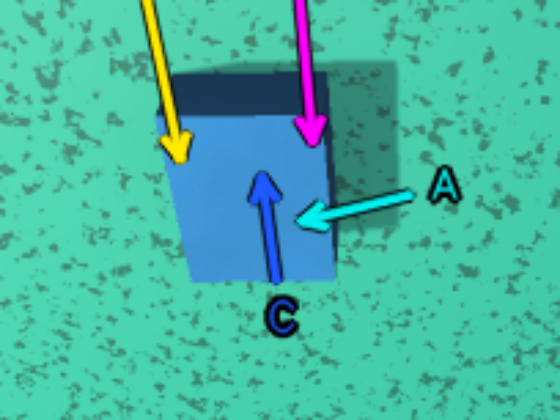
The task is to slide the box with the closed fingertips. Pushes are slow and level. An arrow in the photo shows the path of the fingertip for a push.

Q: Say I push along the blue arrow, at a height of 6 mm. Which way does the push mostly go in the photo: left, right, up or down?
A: up

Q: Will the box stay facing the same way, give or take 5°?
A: Yes.
